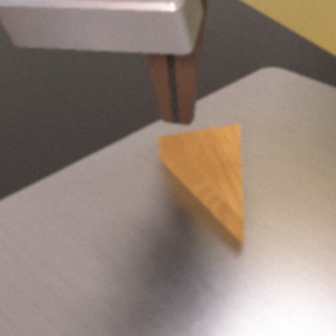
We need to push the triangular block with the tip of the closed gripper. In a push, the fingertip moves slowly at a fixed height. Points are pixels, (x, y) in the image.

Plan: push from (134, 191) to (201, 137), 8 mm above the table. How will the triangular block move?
It slides, and turns clockwise by about 45° (seen from above).
